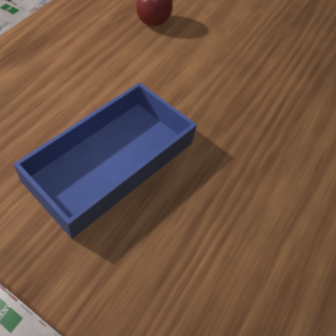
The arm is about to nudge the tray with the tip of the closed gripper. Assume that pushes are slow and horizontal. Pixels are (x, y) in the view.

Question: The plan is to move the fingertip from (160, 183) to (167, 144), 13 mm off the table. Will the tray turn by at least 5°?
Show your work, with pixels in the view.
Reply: In the view, it goes mostly up.
The center of mass is at (109, 156).
The push's line passes right of the center of mass.
Pushing up, right of the center of mass, turns it counterclockwise.
Answer: Yes.
